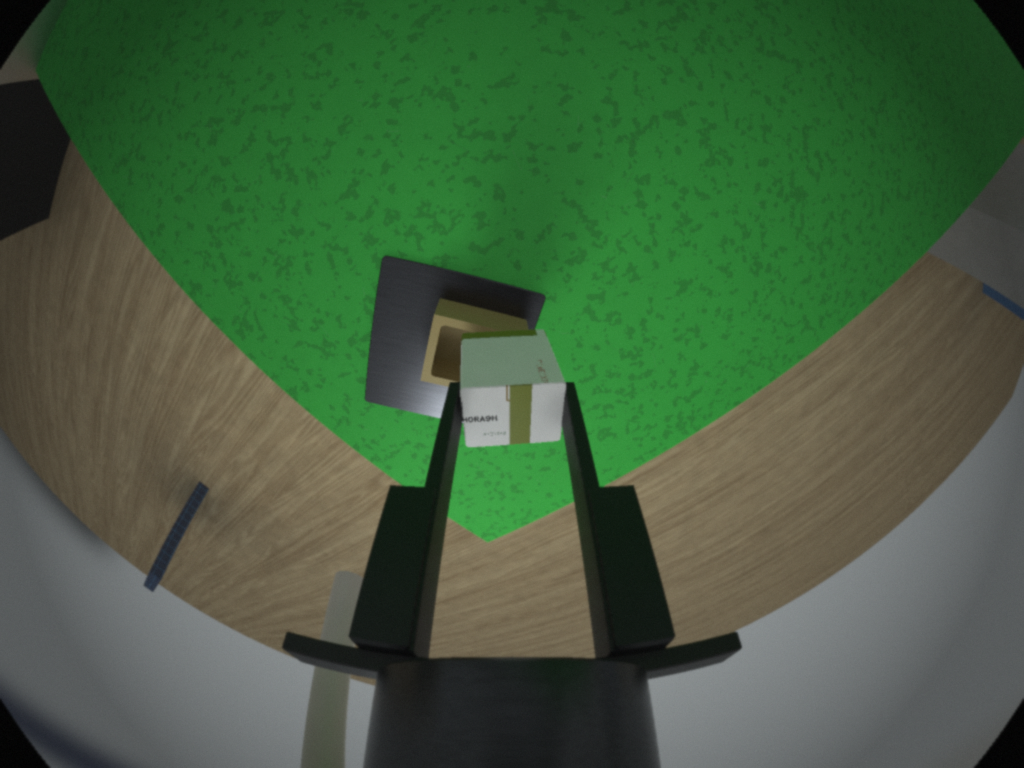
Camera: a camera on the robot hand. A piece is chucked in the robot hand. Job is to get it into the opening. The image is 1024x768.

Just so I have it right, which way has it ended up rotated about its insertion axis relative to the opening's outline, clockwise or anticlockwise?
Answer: Anticlockwise
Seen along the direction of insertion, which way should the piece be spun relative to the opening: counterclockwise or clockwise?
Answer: It should be spun clockwise.
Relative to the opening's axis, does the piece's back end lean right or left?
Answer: right
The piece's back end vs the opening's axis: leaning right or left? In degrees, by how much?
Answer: right, 3°
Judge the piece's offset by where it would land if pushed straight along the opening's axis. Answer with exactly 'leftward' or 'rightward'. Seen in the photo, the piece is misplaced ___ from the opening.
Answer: rightward
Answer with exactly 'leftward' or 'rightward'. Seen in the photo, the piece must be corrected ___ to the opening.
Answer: leftward
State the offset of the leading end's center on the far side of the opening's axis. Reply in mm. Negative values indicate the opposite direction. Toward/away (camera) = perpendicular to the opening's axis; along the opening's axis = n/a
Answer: -10.1
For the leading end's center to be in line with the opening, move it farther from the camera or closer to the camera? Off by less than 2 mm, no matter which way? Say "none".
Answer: farther
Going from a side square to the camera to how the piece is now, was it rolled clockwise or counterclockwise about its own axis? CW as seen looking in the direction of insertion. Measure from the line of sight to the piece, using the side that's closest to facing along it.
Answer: clockwise
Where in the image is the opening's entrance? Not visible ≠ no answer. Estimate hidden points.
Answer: (473, 359)
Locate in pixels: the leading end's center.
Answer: (503, 358)
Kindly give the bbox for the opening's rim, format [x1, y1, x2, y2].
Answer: [430, 324, 518, 391]
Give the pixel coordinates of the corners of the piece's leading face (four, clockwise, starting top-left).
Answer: (462, 333), (544, 329), (541, 380), (466, 384)
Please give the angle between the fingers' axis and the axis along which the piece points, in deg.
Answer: 6°
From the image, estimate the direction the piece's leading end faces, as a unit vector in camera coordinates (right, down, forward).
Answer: [-0.10, -0.56, 0.82]
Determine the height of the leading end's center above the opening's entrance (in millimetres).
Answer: 15.0 mm
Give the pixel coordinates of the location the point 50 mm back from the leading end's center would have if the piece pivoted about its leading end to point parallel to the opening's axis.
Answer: (506, 410)
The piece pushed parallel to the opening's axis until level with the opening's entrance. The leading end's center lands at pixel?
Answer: (503, 345)
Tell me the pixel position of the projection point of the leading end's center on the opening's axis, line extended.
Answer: (471, 372)
